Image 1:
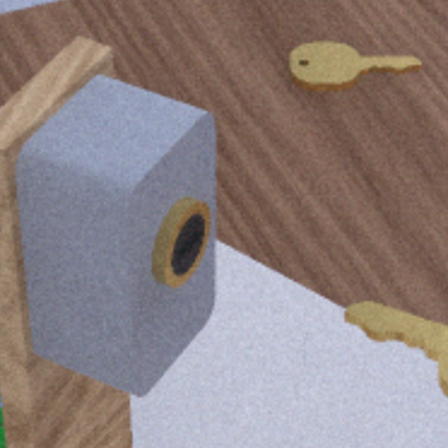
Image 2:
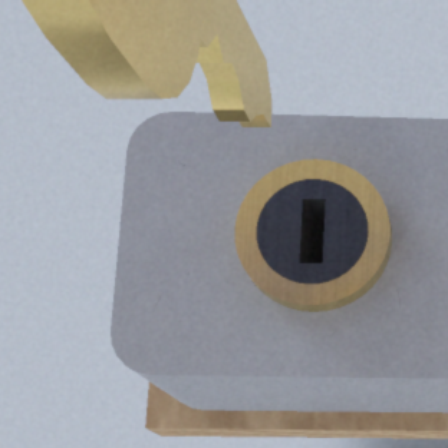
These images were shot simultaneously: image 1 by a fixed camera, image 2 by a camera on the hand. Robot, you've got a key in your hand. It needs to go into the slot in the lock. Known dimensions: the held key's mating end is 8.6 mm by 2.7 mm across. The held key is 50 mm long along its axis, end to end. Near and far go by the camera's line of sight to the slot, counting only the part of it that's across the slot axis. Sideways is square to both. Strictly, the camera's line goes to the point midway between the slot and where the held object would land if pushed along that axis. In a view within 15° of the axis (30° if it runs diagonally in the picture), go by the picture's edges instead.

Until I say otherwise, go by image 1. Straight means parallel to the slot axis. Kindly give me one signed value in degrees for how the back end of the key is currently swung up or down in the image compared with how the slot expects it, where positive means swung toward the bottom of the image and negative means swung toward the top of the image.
-2°
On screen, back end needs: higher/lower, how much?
Lower, 2°
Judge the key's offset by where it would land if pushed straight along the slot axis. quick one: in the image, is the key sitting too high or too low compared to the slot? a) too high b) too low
b
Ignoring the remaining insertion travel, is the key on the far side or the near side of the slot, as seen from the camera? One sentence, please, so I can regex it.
It is on the near side.
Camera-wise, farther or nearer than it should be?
Nearer
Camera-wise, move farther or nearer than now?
Farther
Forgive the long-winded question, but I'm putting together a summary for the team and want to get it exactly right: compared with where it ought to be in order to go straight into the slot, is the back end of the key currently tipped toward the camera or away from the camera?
Toward
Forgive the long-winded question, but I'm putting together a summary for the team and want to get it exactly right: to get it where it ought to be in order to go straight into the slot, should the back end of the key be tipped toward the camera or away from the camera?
Away
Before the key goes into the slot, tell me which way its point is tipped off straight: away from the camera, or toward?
Away
